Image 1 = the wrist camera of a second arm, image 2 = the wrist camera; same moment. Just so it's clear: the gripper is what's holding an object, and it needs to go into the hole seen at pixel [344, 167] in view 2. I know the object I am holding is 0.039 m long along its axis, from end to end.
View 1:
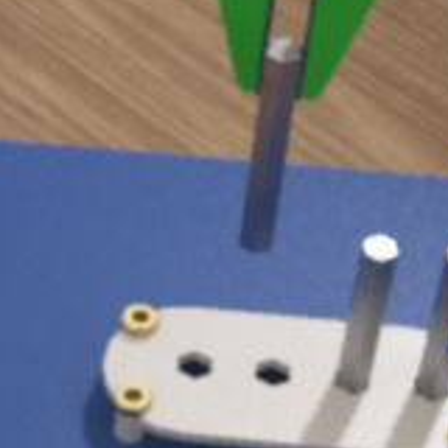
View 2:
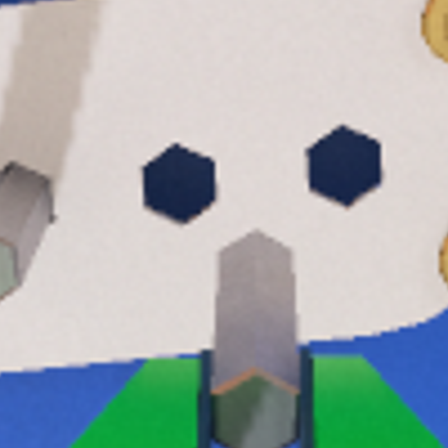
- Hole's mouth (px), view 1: [194, 364]
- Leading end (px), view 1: [255, 243]
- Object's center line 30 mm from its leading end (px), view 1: [277, 96]
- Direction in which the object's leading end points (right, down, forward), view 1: [0.02, 0.74, 0.67]
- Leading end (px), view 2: [255, 270]
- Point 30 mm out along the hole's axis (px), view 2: [355, 226]
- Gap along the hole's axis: 27 mm
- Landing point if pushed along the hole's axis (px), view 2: [256, 211]
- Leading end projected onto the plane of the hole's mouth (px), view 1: [238, 357]
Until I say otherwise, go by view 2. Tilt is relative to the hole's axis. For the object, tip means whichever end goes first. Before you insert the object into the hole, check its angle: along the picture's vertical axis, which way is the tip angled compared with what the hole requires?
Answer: Up
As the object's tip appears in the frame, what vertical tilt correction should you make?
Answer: Tip tilted down
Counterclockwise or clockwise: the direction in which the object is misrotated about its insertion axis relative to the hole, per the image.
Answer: clockwise
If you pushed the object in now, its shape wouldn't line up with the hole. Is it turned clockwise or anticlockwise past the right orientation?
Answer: It's turned clockwise past it.
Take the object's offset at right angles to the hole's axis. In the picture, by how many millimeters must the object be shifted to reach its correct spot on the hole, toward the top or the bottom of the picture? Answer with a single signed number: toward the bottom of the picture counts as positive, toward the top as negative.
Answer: -4 mm
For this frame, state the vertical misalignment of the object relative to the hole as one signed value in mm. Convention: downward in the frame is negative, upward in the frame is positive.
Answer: -4 mm
